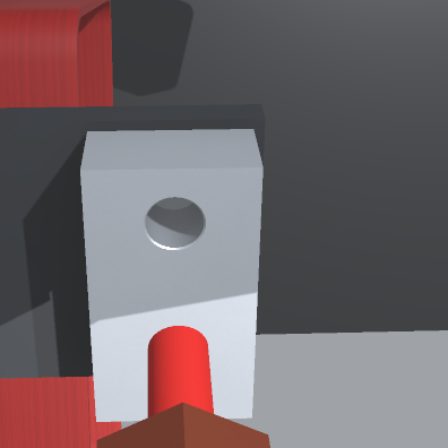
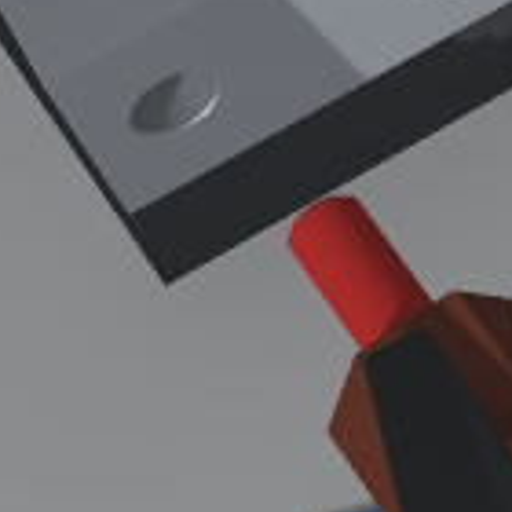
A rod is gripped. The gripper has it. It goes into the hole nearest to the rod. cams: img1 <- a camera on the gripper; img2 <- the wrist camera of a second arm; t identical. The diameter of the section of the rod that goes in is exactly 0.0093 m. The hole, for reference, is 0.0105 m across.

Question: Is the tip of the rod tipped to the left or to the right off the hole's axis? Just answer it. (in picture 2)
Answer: left
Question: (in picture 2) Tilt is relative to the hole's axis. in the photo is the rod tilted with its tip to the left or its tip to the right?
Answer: left
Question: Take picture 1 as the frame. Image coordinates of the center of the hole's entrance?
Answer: (174, 224)
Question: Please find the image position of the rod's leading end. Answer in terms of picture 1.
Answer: (177, 345)
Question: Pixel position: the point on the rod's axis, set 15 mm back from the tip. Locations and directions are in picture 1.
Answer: (181, 424)
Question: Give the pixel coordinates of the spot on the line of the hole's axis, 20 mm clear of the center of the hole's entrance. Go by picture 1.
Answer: (177, 294)
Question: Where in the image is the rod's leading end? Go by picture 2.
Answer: (321, 220)
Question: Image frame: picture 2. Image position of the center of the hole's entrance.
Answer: (175, 103)
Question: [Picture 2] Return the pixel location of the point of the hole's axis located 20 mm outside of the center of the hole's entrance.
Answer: (252, 231)
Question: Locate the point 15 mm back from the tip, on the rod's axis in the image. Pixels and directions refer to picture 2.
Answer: (390, 316)
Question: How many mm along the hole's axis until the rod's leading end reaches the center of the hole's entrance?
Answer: 23.2 mm
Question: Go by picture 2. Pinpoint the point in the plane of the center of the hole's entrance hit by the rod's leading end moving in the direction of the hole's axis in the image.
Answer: (230, 73)
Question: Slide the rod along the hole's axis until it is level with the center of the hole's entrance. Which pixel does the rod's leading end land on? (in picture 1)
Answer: (175, 257)
